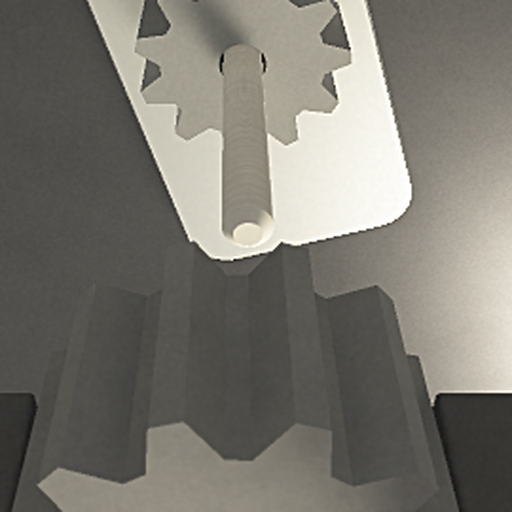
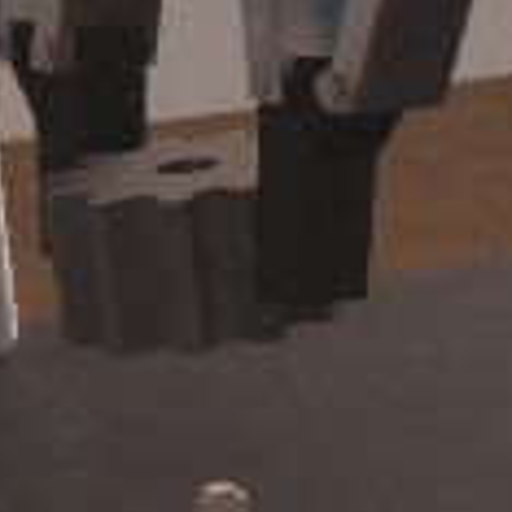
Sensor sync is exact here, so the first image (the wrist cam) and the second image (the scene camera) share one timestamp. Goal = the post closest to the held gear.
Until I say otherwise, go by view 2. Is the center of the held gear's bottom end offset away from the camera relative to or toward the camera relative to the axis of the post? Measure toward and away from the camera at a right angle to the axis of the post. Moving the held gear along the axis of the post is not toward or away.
toward

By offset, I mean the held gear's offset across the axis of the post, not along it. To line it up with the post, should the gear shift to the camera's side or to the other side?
the other side

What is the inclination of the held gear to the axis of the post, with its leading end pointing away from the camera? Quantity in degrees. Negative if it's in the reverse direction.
1

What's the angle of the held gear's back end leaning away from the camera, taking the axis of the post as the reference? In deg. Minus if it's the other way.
-1

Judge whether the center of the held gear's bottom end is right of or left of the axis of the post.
right

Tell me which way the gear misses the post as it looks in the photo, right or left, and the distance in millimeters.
Right, 1.0 millimeters

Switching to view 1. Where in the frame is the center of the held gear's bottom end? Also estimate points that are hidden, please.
(234, 382)

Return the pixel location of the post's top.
(248, 234)

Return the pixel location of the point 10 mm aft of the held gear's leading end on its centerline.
(235, 460)

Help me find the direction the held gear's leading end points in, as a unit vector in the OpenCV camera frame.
[0.00, -0.46, 0.89]

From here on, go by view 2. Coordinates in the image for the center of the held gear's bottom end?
(206, 316)

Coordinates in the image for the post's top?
(219, 487)

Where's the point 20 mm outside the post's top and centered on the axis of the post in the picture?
(203, 351)

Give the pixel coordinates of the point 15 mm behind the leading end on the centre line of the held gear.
(192, 213)

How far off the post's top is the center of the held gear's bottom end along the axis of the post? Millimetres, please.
25.4 mm

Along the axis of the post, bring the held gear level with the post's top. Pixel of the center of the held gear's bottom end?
(226, 490)

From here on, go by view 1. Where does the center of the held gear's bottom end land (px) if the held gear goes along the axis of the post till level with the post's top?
(233, 233)

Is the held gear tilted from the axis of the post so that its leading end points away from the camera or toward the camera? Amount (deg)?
away, 1 deg
